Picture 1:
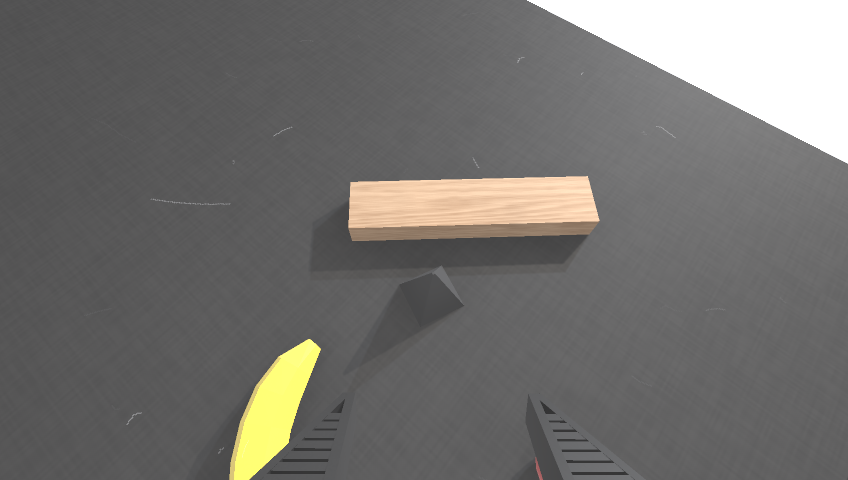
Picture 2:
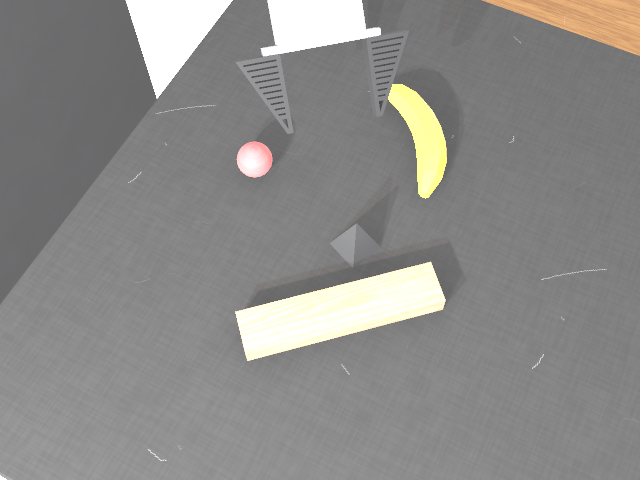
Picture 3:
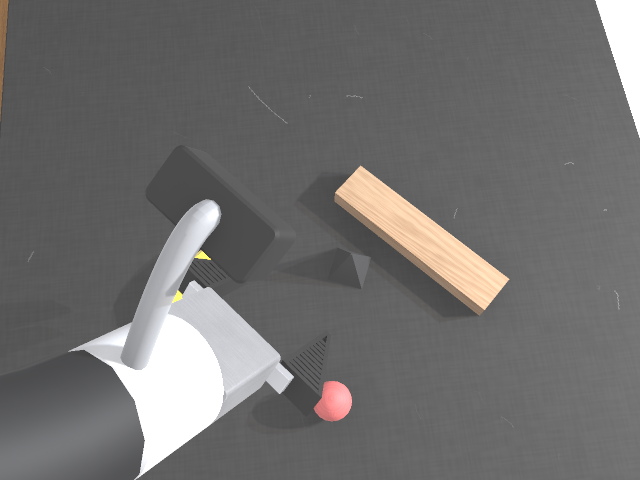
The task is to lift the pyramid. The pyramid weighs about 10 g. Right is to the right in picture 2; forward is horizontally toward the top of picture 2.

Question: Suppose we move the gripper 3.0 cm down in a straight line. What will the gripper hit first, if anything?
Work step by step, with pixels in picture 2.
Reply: Path of the gripper's tip: (334, 123) to (334, 145)
Height above the table: 7.4 cm to 4.4 cm
Nothing is in the way.
Answer: Nothing
